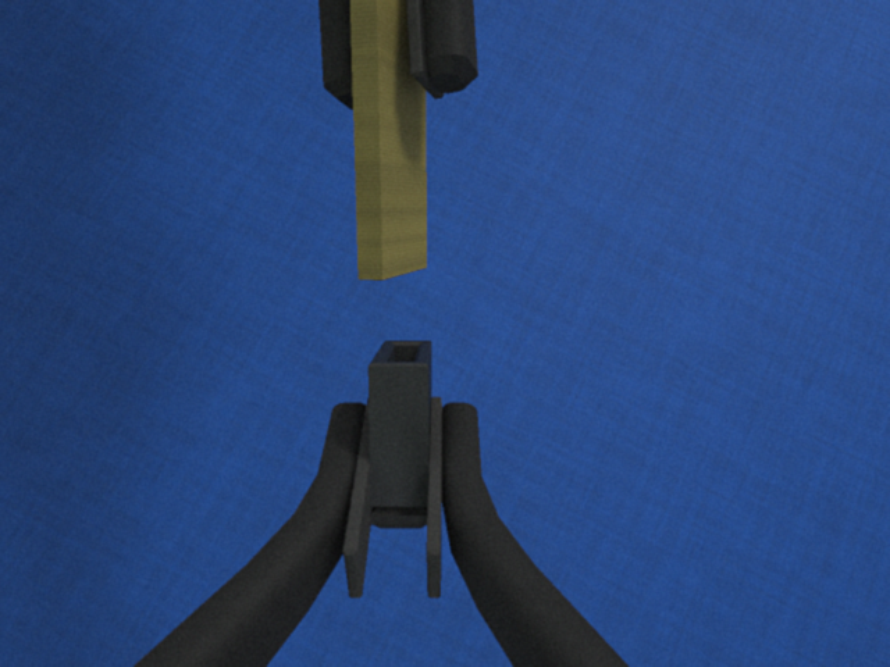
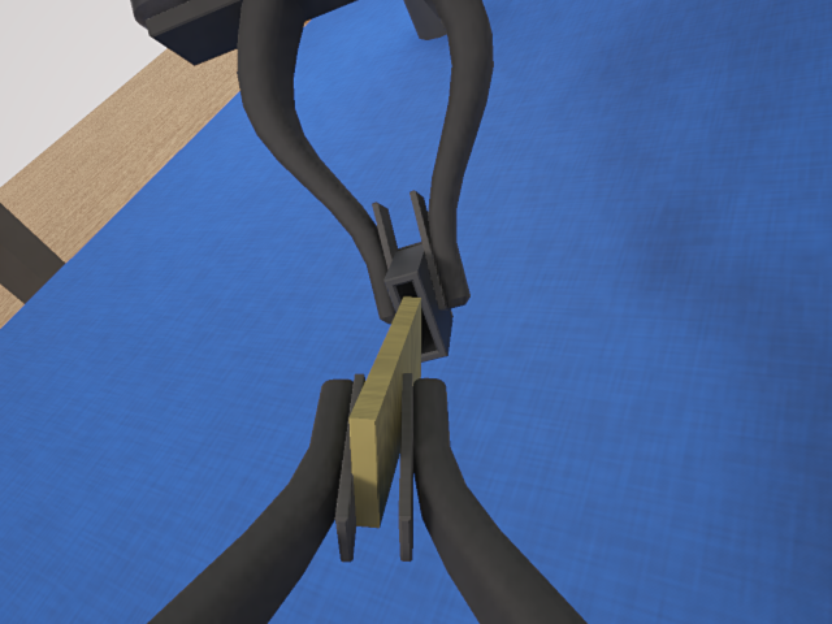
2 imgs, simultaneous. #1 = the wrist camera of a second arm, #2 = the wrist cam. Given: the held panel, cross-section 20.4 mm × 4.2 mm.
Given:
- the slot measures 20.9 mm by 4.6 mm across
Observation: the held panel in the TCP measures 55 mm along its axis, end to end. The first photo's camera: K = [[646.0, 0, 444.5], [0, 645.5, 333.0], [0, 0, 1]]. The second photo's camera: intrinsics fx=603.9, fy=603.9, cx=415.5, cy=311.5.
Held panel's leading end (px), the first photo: [395, 273]
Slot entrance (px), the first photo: [403, 350]
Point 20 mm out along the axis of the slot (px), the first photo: [402, 235]
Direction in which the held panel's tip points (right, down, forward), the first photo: [0.00, 0.98, 0.20]
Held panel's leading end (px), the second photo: [412, 336]
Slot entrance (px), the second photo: [416, 319]
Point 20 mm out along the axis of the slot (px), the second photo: [407, 356]
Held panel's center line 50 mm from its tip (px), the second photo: [371, 455]
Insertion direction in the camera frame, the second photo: [0.11, -0.41, 0.90]
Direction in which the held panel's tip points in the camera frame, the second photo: [0.13, -0.36, 0.93]
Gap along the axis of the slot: 13.5 mm
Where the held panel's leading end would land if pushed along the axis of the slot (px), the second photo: [418, 313]
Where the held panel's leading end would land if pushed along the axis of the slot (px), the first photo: [396, 352]
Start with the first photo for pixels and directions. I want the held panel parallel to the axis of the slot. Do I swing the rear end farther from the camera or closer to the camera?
Farther
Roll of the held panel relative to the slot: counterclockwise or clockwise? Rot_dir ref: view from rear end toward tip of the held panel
Clockwise
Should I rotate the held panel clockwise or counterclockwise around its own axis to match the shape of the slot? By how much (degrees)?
Counterclockwise, 18°
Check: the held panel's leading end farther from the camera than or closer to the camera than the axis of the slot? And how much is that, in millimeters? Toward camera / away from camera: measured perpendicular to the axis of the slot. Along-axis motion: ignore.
Closer, 1.4 mm
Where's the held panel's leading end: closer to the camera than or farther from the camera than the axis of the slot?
Closer
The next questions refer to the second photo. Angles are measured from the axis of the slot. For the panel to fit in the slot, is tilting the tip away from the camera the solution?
No
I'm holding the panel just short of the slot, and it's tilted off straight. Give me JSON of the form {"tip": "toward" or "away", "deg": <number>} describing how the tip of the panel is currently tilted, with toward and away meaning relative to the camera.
{"tip": "away", "deg": 3}
